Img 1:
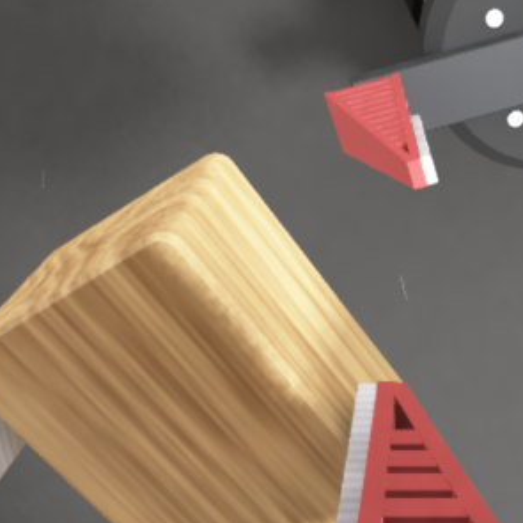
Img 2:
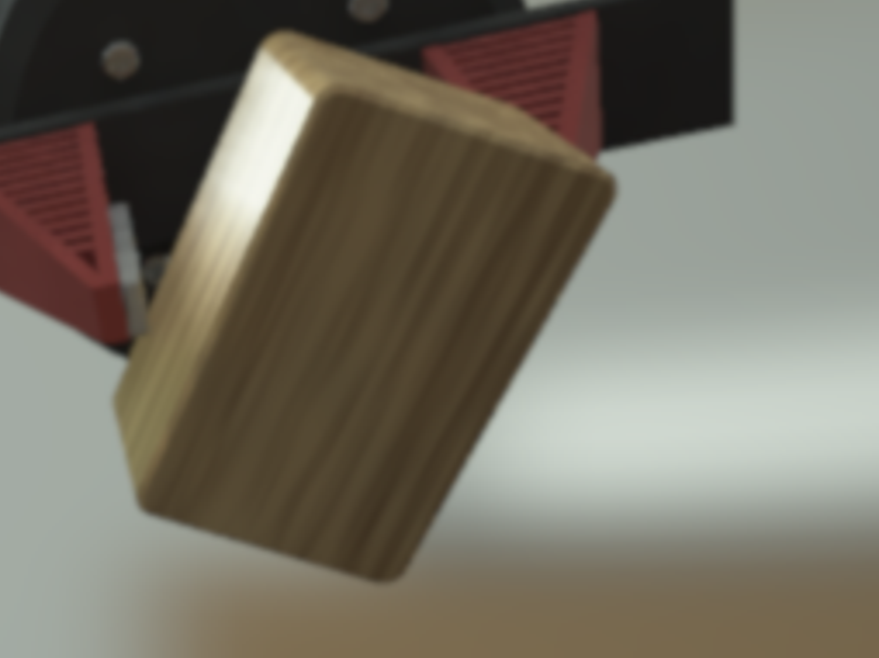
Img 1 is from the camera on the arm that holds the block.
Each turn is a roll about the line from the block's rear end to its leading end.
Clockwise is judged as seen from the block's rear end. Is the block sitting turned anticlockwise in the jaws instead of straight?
Yes

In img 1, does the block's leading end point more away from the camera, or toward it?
Away

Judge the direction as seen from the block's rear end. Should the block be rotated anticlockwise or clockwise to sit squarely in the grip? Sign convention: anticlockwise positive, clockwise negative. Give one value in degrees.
-31

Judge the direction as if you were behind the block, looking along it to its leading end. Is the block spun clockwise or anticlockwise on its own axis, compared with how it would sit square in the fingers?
Anticlockwise

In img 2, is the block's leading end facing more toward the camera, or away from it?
Toward
